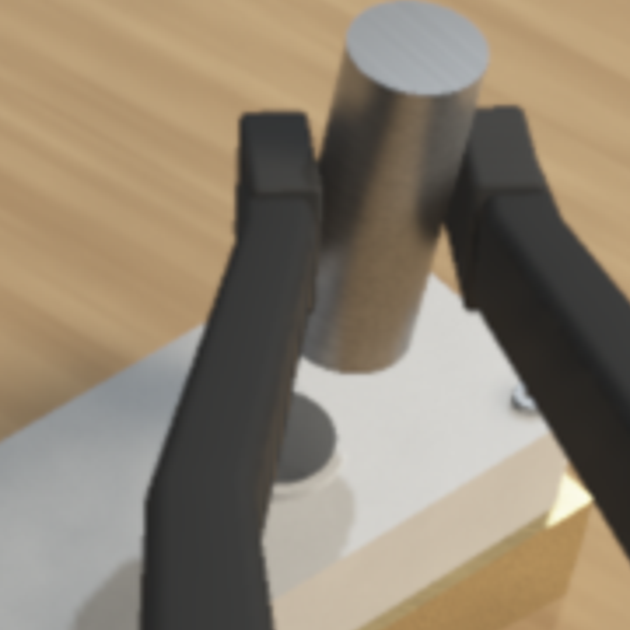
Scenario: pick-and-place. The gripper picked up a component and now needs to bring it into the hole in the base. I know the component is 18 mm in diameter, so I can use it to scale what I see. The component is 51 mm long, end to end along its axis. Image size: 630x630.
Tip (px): (346, 327)
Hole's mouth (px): (271, 435)
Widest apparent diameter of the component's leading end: 133 px
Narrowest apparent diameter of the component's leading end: 91 px
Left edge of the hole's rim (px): (206, 429)
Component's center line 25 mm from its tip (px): (379, 195)
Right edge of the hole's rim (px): (336, 442)
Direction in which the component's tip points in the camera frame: [0.00, 0.66, 0.75]
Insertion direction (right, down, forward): [0.10, 0.62, 0.78]
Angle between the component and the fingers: 76.8°
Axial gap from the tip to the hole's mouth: 18.4 mm
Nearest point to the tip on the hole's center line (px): (280, 349)
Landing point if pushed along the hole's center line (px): (335, 414)

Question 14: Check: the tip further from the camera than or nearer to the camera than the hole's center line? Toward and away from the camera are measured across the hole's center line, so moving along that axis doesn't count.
Further

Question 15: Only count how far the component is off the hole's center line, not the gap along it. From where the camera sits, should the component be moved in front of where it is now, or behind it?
in front

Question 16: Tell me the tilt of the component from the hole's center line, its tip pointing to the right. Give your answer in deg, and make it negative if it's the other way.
-5.1

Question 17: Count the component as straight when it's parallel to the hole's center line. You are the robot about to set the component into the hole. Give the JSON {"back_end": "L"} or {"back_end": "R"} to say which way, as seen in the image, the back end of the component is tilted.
{"back_end": "R"}

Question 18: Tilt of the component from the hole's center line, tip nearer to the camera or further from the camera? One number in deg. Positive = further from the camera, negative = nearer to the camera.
-3.6

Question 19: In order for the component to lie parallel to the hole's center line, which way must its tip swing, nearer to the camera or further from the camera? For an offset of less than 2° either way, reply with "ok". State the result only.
Further
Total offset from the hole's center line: 9.9 mm
